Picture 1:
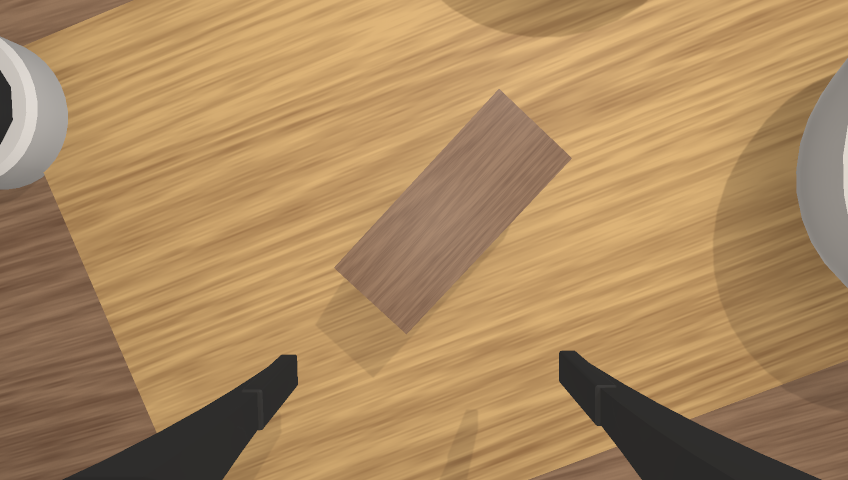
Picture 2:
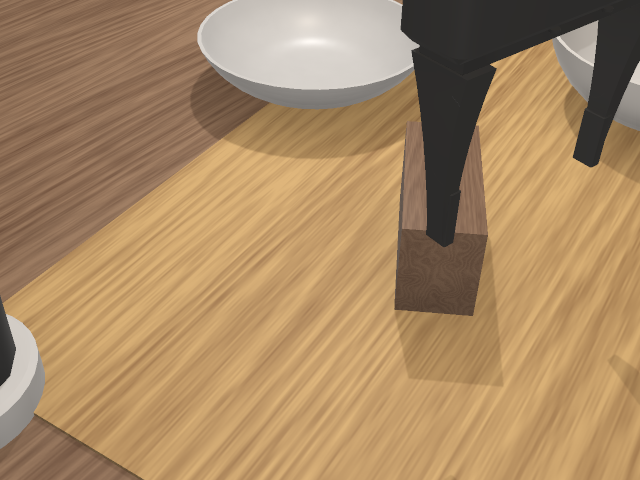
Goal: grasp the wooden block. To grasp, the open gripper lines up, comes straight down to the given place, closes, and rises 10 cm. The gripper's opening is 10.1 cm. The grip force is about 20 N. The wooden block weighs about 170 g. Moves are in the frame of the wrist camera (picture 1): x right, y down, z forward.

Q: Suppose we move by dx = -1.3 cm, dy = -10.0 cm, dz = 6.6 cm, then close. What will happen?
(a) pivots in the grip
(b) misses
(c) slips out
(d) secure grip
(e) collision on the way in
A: e
